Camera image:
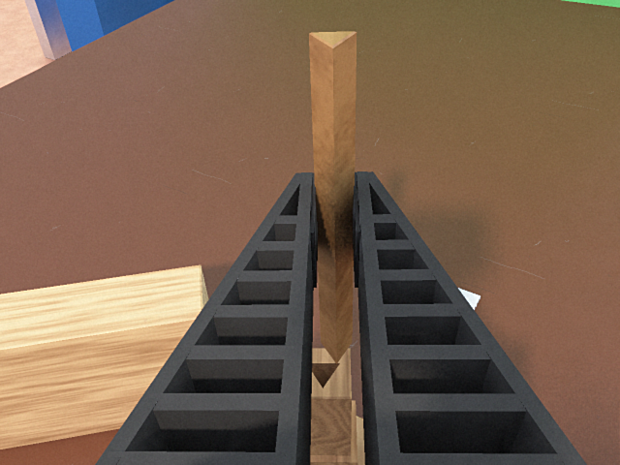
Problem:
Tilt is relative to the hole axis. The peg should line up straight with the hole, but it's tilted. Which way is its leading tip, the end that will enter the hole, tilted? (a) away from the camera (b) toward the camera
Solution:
b
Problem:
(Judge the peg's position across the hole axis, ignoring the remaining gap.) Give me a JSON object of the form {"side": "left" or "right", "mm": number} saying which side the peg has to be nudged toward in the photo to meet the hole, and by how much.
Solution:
{"side": "left", "mm": 3.6}
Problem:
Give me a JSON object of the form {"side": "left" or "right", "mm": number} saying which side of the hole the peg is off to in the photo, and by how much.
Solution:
{"side": "right", "mm": 3.6}
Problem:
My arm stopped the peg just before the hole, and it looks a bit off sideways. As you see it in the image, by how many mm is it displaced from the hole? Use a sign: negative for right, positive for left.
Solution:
-3.6 mm
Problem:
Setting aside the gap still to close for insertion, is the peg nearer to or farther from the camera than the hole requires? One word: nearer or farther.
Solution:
nearer
